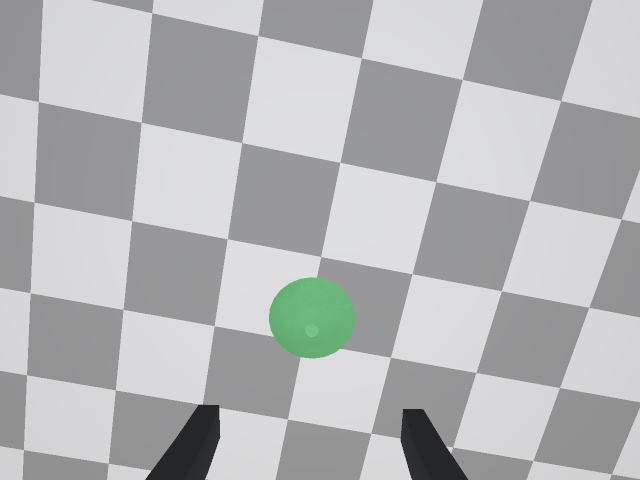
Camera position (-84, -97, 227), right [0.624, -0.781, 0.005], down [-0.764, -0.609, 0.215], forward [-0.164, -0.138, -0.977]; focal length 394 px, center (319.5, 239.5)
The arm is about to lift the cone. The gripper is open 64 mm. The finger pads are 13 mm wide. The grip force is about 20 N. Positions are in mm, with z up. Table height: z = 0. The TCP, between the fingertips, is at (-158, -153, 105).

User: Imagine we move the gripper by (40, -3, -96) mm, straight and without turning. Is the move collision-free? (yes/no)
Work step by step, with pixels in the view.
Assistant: Path of the gripper's tip: (310, 423) to (360, 266)
Height above the table: 105 mm to 9 mm
Nothing is in the way.
Answer: yes
